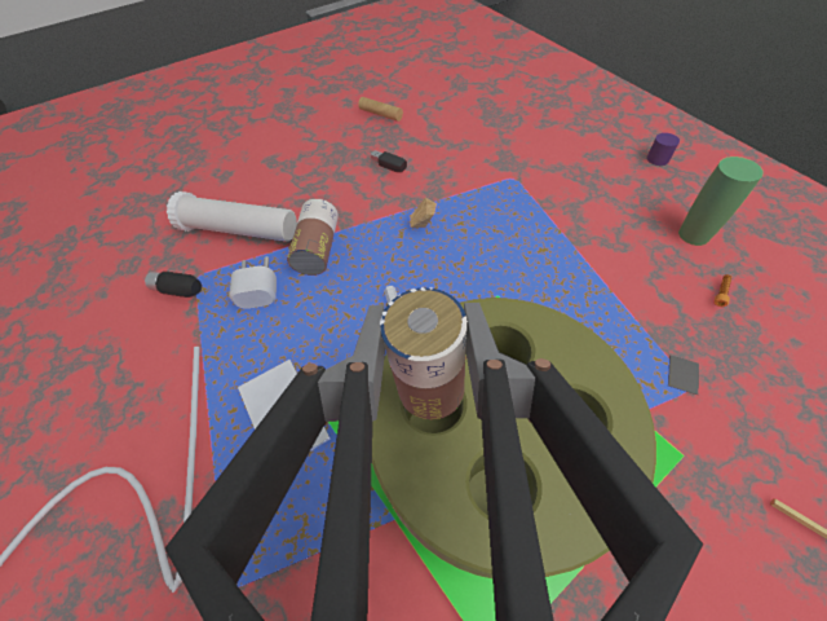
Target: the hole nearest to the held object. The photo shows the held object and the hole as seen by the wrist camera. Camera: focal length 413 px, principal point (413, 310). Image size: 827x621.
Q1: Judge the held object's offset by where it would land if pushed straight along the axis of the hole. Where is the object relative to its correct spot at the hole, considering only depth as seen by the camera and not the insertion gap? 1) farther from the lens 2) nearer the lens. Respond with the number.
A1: 2

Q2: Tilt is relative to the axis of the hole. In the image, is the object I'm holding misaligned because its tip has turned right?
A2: Yes
